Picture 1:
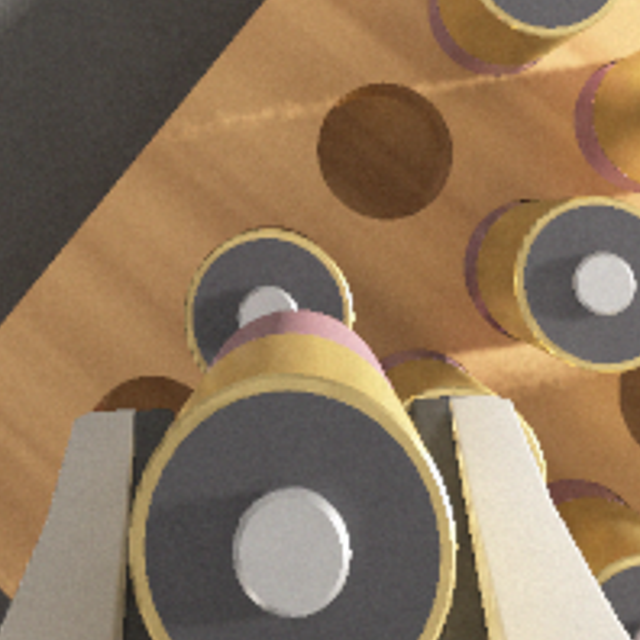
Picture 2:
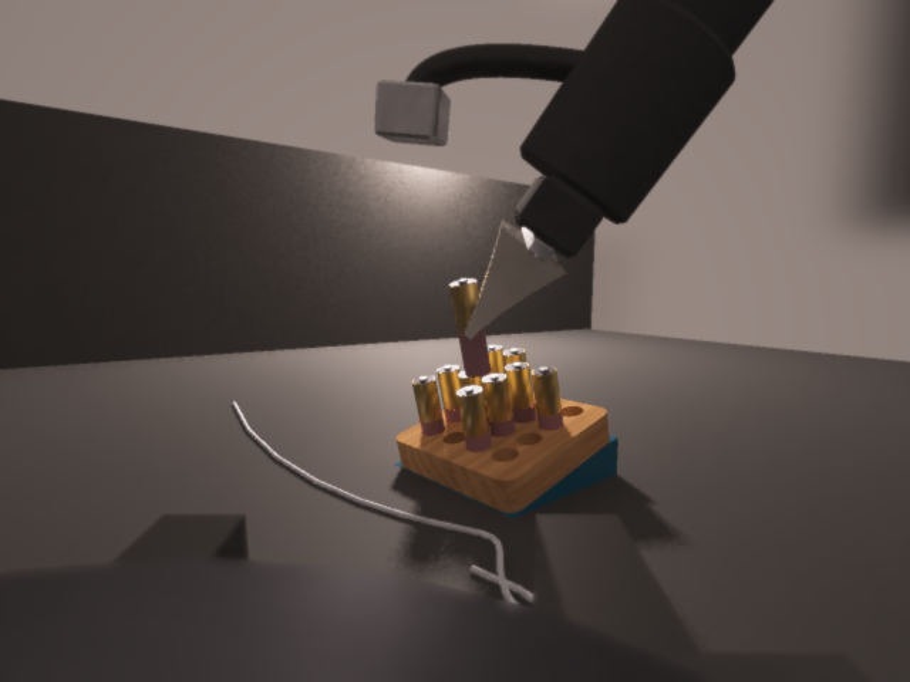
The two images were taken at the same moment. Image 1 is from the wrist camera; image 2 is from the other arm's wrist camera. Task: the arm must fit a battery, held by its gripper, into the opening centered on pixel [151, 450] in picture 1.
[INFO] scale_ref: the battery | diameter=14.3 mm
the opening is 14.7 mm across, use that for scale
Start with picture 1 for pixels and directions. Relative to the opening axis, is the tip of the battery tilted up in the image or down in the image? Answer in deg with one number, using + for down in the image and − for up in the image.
0
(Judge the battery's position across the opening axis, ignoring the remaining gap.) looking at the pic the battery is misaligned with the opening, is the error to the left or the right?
to the right
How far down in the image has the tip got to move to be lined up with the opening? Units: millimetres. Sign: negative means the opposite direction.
9
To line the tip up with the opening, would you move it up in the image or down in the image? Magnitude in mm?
down, 9 mm
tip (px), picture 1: (295, 406)
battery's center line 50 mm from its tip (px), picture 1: (291, 547)
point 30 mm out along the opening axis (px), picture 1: (120, 504)
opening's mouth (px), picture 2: (505, 454)
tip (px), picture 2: (478, 372)
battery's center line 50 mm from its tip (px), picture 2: (462, 282)
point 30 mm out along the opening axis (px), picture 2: (496, 402)
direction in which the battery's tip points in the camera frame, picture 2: [0.17, 0.94, 0.28]
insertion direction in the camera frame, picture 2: [0.17, 0.95, 0.27]
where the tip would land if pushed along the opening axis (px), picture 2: (490, 443)
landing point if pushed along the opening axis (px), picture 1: (292, 357)
